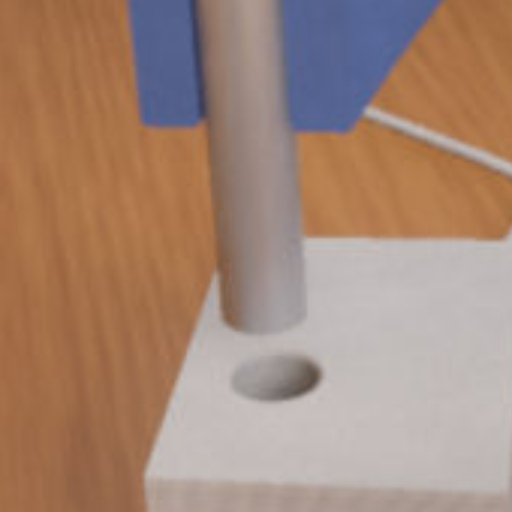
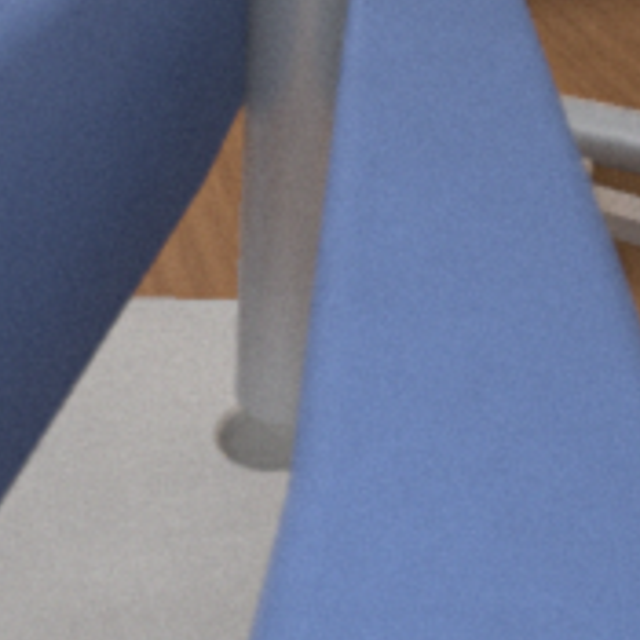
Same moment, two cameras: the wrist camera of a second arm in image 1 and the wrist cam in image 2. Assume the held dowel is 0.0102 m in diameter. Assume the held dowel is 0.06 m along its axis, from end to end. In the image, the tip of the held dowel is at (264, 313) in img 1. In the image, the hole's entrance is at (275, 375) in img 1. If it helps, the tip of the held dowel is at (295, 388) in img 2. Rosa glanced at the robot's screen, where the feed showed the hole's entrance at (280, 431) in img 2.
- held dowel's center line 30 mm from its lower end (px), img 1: (247, 78)
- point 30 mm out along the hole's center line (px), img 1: (258, 145)
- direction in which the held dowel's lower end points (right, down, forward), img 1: [0.10, 0.87, 0.49]
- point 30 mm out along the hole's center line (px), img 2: (292, 108)
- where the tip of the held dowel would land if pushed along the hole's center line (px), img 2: (293, 456)
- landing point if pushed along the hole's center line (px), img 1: (267, 359)

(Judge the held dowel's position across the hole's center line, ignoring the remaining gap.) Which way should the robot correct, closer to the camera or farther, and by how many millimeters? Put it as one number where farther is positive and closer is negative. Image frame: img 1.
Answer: -3.7 mm

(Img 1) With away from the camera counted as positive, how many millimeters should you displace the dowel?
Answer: -3.7 mm

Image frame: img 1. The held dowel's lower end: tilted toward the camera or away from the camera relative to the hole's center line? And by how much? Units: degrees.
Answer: toward, 0.4 degrees

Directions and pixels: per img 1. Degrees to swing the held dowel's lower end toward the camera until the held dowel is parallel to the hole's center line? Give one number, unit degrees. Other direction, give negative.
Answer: -0.4

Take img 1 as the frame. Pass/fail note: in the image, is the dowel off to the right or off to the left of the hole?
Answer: Off to the left
